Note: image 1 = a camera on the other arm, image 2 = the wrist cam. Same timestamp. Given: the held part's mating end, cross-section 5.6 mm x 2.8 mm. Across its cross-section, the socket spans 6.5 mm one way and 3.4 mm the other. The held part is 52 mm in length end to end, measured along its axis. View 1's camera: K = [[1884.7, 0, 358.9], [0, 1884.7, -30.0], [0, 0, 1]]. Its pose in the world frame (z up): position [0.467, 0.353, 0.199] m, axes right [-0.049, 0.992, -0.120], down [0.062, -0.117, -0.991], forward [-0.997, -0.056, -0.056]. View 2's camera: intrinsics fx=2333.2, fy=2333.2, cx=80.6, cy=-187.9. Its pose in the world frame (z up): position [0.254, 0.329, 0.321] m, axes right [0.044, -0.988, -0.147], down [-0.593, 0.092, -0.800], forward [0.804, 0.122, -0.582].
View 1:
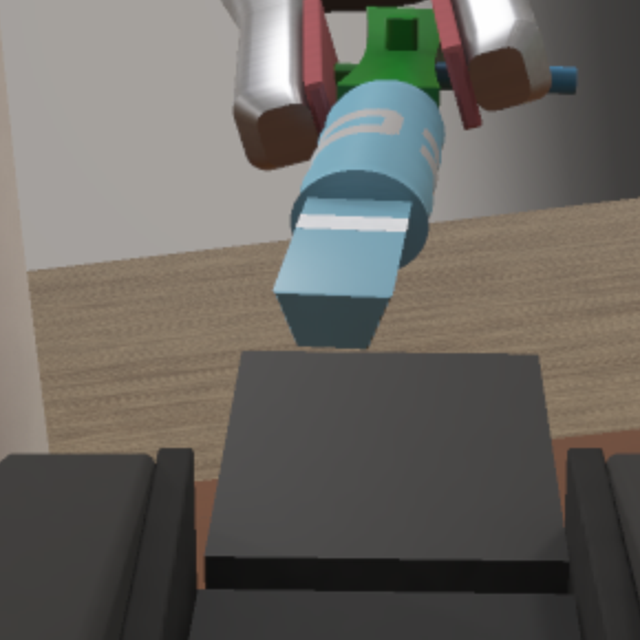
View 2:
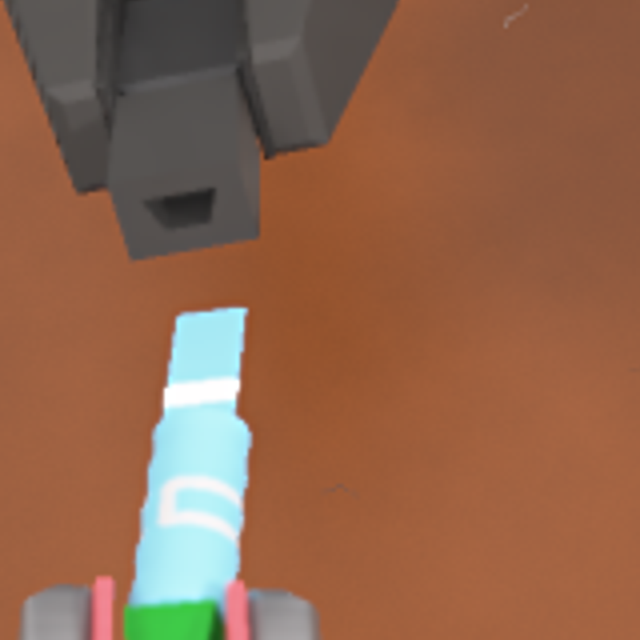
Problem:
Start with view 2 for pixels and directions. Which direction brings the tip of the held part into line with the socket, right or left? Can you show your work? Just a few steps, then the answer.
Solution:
Tip at (215, 323), socket at (183, 211)
Gap along the axis ≈ 14.3 mm
Pushed straight in, it lands at (219, 220)
Its miss has a component of 36.5 px right
Scale that way ≈ 11.71 px/mm
Offset = 36.5 / 11.71 = 3.1 mm
Final answer: Left
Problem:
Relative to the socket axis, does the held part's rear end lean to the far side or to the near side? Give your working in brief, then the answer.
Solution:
If it were straight, the held part would be seen about 37° from end-on
It's seen about 41° from end-on
Its rear end leans 41 - 37 = 4° to the far side, so its tip points to the near side
Final answer: Far side
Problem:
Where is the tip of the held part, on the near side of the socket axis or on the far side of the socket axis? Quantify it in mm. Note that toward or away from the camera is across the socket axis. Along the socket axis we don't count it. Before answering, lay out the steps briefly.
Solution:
View 2: tip at (215, 323), socket at (183, 211)
View 1: tip at (332, 321), socket at (389, 447)
Let g be the gap along the axis, d the offset away from view 2's camera, and s the offset to the right in view 2
s ≈ 3.1 mm
In view 2 it looks 8.7 mm out along the axis: 0.57 g + 0.82 d - 0.01 s = 8.7
In view 1 it looks 5.6 mm out along the axis: 0.49 g - 0.83 d - 0.25 s = 5.6
Solving: g = 14.3 mm, d = 0.7 mm
Final answer: 0.7 mm to the far side
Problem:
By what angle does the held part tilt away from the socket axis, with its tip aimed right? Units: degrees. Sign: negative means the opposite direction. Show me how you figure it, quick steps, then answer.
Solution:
Tip at (215, 323)
30 mm back along its center line: (180, 612)
If it were straight, that would be at (206, 594)
The difference has a component of 25.6 px left
At about 14.62 px/mm, that's 25.6 / 14.62 = 1.8 mm
Its rear end leans asin(1.8 / 30) = 3° that way, so its tip points right
Final answer: 3
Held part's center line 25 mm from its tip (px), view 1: (378, 154)
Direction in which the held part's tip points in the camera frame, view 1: [-0.10, 0.22, -0.97]
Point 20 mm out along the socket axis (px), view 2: (174, 358)
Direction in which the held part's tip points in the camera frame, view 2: [0.13, -0.47, 0.87]
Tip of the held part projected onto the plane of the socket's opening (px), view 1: (318, 483)
